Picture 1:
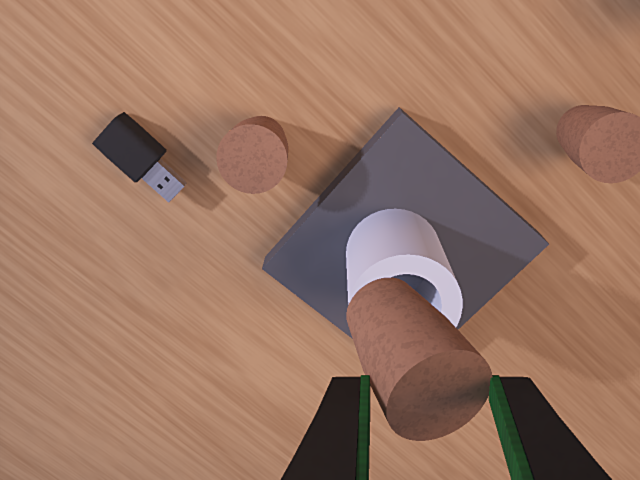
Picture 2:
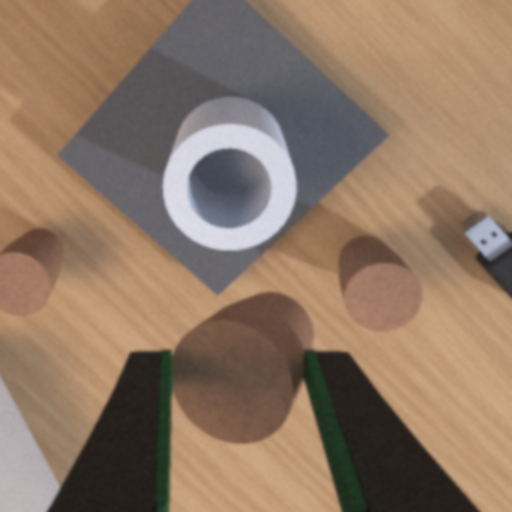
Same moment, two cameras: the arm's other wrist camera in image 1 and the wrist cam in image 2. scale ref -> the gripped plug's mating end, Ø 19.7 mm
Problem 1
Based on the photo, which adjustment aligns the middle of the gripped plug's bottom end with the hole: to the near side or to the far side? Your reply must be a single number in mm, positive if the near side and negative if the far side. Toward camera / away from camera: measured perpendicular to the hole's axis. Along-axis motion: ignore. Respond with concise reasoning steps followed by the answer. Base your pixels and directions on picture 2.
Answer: Picture 2: leading end at [273, 330], hole at [228, 188]
Picture 1: leading end at [380, 308], hole at [405, 307]
Let g be the gap along the axis, d the offset away from picture 2's camera, and s the offset to the right in picture 2
s ≈ 7.6 mm
In picture 2 it looks 28.0 mm out along the axis: 0.29 g + 0.96 d - 0.07 s = 28.0
In picture 1 it looks -0.8 mm out along the axis: 0.46 g - 0.88 d - 0.11 s = -0.8
Solving: g = 36.1 mm, d = 18.8 mm
=> 18.8
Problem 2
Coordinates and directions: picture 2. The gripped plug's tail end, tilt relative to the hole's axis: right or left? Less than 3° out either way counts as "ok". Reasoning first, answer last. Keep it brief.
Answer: Leading end at [273, 330]
20 mm back along its center line: [244, 365]
If it were straight, that would be at [280, 385]
The difference has a component of 34.8 px left
At about 5.91 px/mm, that's 34.8 / 5.91 = 5.9 mm
Its tail end leans asin(5.9 / 20) = 17° that way, so its leading end points right
=> left
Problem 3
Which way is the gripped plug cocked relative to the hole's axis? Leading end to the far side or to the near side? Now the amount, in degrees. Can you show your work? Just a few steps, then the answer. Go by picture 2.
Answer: Leading end at [273, 330]
20 mm back along its center line: [244, 365]
If it were straight, that would be at [280, 385]
The difference has a component of 17.8 px to the near side
At about 5.12 px/mm, that's 17.8 / 5.12 = 3.5 mm
Its tail end leans asin(3.5 / 20) = 10° that way, so its leading end points to the far side
=> 10° to the far side
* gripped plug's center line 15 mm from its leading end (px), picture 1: [409, 351]
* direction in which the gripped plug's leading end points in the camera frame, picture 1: [-0.29, -0.47, 0.83]
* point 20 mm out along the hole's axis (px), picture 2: [228, 215]
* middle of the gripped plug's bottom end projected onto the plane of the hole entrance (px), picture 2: [265, 260]
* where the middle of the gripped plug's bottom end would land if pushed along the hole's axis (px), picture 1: [371, 246]
